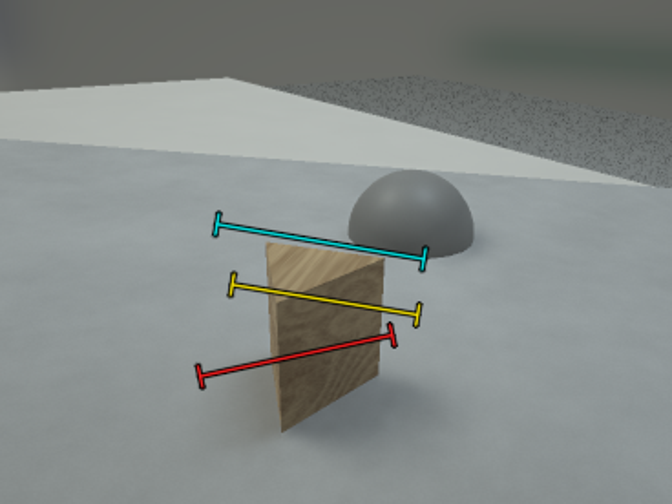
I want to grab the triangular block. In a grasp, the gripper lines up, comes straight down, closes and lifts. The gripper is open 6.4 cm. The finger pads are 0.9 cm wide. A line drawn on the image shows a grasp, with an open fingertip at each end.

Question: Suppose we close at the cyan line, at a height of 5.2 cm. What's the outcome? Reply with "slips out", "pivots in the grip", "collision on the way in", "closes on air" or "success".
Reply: closes on air
